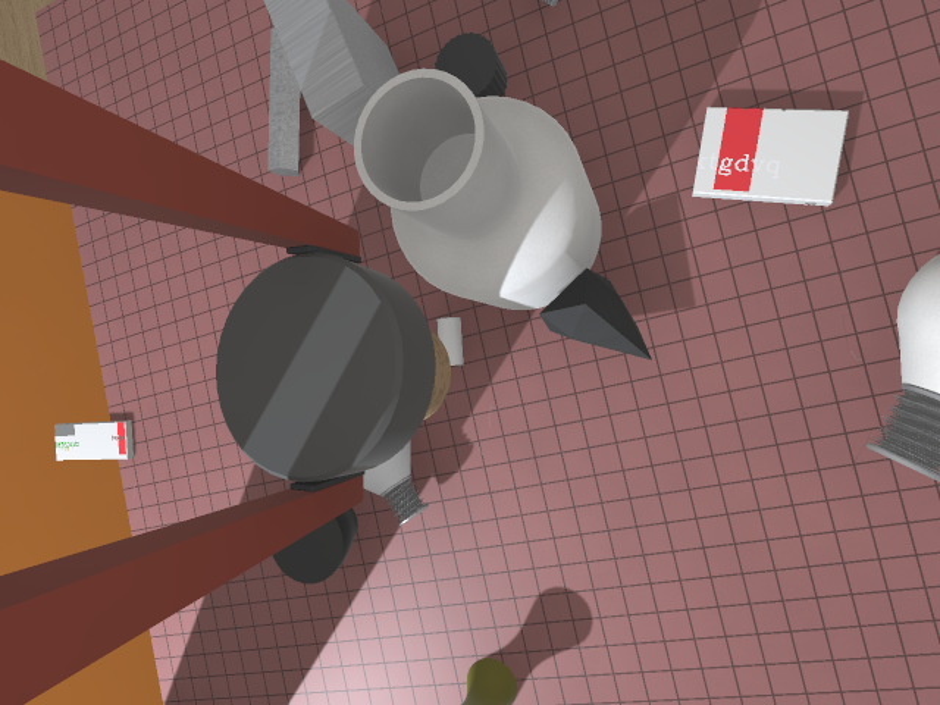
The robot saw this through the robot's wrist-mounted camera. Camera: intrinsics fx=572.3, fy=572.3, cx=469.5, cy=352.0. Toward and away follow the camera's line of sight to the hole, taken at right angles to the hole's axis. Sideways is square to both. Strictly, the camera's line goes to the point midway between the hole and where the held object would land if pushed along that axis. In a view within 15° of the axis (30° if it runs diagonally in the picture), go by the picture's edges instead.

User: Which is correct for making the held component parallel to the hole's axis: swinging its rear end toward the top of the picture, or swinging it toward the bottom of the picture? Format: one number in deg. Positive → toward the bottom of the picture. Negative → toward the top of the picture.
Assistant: 2

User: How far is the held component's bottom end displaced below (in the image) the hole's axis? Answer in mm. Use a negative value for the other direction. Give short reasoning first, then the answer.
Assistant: Leading end at (404, 373), hole at (416, 140)
Gap along the axis ≈ 1.6 mm
Pushed straight in, it lands at (407, 373)
Its miss has a component of 221.5 px toward the bottom of the picture
Scale that way ≈ 3.87 px/mm
Offset = 221.5 / 3.87 = 57.2 mm
=> 57.2

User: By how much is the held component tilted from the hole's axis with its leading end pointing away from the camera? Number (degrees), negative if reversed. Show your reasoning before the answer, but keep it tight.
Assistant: If it were straight, the held component would be seen about 24° from end-on
It's seen about 29° from end-on
Its rear end leans 29 - 24 = 5° further from the camera, so its leading end points nearer to the camera
=> -5

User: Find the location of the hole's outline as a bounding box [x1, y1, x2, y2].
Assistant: [361, 77, 475, 202]

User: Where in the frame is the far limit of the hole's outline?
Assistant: (365, 124)

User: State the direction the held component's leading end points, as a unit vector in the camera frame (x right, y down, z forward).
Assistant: [0.38, 0.07, 0.92]

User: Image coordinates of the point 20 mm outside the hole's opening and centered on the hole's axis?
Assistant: (381, 109)

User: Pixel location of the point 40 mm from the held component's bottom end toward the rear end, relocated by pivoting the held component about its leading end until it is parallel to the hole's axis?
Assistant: (318, 382)

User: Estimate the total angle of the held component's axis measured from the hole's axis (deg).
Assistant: 6°

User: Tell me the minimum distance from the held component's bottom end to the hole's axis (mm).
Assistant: 60.6 mm
